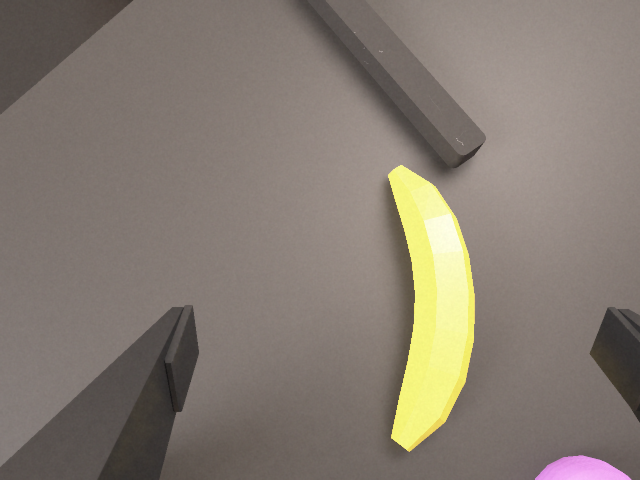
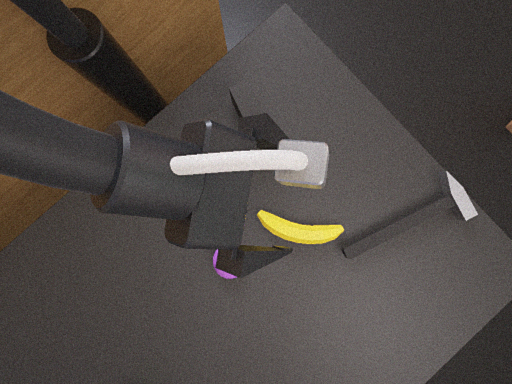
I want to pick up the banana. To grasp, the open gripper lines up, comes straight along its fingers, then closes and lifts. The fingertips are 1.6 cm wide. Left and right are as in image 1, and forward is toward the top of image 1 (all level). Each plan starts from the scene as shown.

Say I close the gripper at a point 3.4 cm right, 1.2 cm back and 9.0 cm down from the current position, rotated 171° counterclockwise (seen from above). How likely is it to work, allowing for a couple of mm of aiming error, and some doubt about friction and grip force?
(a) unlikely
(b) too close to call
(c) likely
c

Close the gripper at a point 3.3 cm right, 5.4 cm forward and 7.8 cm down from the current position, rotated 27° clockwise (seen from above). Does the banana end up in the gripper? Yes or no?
No

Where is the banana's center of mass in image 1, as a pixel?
[434, 295]

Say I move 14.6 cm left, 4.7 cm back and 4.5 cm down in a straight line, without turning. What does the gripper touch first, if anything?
Nothing

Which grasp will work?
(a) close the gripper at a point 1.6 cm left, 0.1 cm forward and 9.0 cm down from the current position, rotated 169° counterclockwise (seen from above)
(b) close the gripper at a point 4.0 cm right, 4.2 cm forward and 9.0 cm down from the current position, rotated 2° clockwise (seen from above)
(b)

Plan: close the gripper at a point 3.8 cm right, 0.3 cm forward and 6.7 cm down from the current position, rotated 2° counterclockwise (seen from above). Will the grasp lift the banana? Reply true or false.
false
